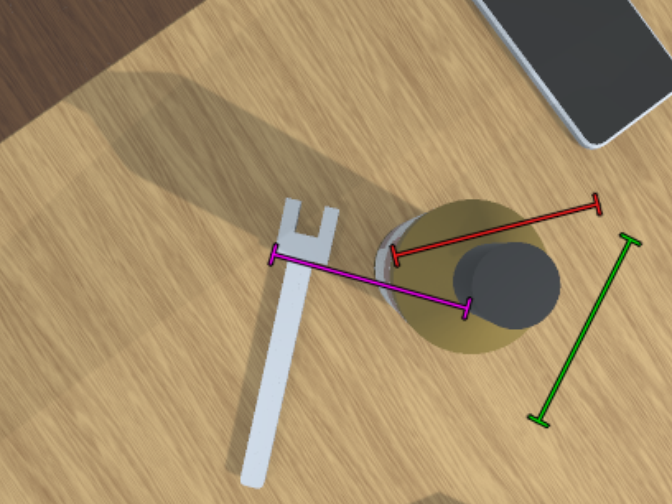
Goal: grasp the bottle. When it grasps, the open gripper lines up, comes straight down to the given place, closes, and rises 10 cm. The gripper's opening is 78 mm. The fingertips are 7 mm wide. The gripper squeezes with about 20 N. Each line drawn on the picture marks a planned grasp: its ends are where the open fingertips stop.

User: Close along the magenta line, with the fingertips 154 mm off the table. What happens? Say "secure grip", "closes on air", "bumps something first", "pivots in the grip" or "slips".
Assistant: bumps something first
